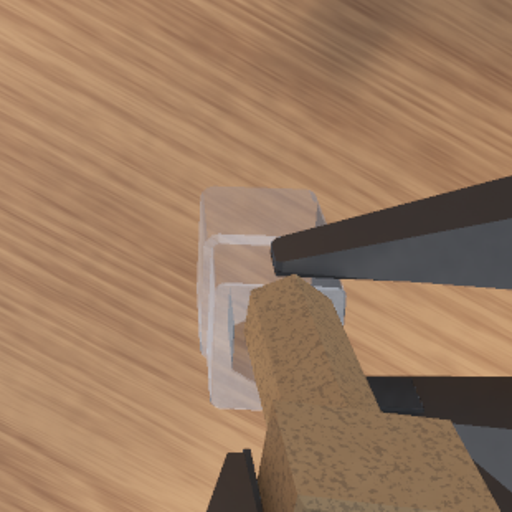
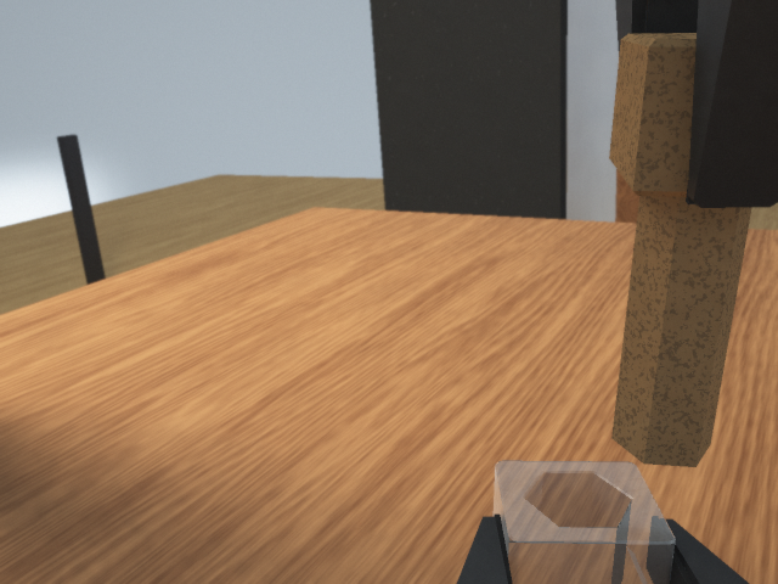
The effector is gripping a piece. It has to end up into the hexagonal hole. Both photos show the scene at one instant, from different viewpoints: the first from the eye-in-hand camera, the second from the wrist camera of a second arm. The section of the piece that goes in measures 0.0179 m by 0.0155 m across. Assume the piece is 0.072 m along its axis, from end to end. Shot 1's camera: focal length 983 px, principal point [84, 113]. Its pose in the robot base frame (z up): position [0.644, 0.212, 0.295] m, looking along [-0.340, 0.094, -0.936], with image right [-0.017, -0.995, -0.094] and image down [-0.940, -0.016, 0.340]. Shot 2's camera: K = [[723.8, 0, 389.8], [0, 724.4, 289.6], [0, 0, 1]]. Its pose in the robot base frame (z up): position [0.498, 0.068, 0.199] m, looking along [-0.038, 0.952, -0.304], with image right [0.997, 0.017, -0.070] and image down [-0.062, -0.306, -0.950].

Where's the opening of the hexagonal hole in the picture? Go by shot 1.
[276, 350]
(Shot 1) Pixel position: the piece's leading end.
[287, 315]
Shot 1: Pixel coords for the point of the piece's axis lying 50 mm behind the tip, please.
[343, 482]
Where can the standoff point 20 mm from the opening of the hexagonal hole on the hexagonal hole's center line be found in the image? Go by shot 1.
[287, 404]
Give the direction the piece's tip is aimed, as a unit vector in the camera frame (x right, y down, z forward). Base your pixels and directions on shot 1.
[0.03, -0.28, 0.96]
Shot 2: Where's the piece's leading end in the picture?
[660, 441]
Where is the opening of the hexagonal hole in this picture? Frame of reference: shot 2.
[577, 497]
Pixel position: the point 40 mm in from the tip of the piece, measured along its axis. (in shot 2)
[690, 237]
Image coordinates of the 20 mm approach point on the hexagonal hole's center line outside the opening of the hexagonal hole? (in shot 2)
[585, 404]
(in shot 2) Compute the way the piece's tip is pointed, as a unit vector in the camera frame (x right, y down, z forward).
[0.01, 0.93, 0.36]
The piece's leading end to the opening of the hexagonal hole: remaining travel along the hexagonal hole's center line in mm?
12 mm
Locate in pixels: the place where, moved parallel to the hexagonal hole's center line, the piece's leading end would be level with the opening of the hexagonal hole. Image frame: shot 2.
[653, 497]
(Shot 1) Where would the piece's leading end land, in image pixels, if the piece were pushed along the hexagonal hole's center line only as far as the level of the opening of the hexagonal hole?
[280, 286]
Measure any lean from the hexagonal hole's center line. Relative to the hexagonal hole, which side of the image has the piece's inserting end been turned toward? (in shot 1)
Left
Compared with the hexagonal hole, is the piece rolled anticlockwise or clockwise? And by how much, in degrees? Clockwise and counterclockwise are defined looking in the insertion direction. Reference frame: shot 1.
clockwise, 6°
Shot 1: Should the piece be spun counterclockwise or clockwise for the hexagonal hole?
Counterclockwise
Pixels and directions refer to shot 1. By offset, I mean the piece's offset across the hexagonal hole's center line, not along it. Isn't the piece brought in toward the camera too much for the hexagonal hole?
Yes
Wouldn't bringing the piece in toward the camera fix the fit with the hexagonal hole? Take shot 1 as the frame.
No
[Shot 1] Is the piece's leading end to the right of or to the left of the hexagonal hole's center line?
right
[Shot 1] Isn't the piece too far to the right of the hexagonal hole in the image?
Yes
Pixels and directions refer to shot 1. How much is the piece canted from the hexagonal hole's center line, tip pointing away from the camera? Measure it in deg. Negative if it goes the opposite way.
-1
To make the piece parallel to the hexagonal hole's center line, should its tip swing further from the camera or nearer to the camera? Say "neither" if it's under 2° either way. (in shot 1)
neither
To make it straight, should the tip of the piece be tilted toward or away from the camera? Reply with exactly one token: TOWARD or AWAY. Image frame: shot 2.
TOWARD
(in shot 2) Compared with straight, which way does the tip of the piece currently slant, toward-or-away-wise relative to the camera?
Away from the camera
